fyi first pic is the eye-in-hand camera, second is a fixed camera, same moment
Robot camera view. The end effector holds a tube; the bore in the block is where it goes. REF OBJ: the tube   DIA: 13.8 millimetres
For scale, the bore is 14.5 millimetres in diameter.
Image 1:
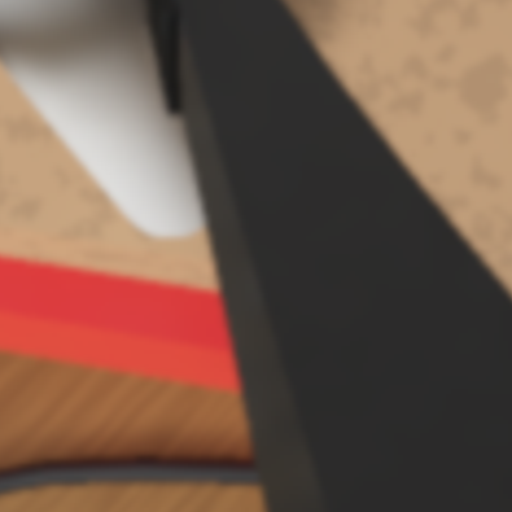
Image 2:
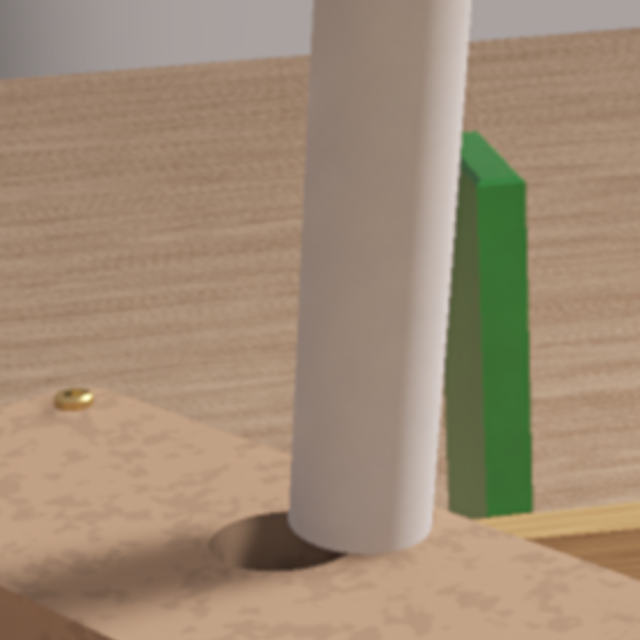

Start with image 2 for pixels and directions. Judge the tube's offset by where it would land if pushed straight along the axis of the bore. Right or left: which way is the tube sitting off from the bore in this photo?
right

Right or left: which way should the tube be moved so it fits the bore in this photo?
left

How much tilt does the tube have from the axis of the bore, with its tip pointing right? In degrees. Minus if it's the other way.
-6

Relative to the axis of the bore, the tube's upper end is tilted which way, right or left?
right

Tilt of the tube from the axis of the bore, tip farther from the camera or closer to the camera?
farther

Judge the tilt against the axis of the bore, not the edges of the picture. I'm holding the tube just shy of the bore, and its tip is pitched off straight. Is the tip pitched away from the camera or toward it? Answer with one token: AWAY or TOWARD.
AWAY

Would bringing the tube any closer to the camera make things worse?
No

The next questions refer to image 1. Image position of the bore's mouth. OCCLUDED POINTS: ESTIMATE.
(206, 137)

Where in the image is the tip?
(170, 181)

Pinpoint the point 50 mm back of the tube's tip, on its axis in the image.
(99, 66)

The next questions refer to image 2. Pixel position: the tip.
(359, 520)

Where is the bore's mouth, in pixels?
(284, 540)

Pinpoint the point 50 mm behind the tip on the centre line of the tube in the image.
(391, 11)

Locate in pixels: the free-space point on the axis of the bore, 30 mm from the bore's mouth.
(265, 239)

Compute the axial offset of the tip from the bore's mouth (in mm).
1.0 mm

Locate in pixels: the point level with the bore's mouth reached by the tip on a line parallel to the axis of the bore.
(360, 529)

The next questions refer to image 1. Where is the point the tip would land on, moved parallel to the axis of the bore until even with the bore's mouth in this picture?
(170, 183)
